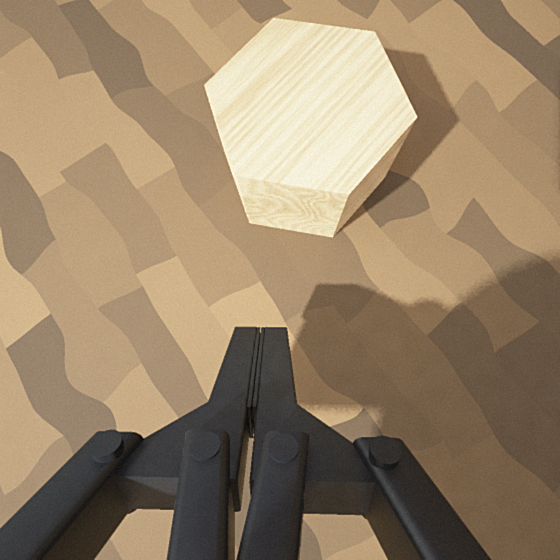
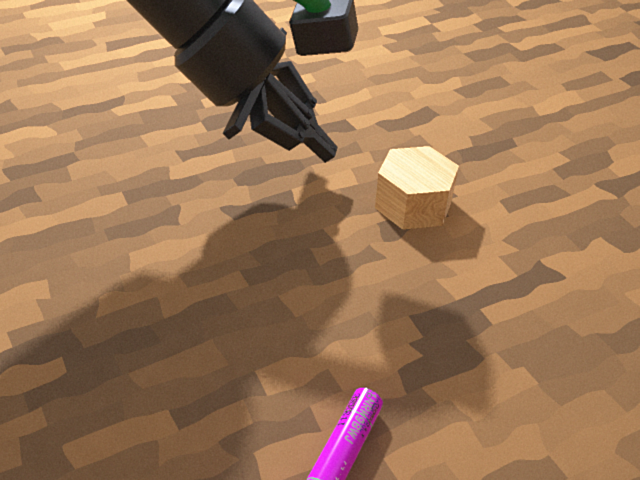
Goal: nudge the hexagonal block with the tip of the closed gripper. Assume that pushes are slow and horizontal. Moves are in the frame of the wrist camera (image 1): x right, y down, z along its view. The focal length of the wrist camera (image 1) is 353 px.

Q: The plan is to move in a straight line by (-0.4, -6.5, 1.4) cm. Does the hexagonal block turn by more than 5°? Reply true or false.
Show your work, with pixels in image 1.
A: The push goes from (261, 342) to (248, 99).
In image 1, it goes mostly up.
The center of mass is at (305, 137). Projected to the push's height, it's at (307, 117).
The push's line passes left of the center of mass.
Pushing up, left of the center of mass, turns it clockwise.
Answer: true

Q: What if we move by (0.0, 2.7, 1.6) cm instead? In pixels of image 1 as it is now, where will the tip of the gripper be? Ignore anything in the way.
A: (264, 426)

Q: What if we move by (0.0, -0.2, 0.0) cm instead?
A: (261, 333)

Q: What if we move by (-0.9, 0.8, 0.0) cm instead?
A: (222, 377)
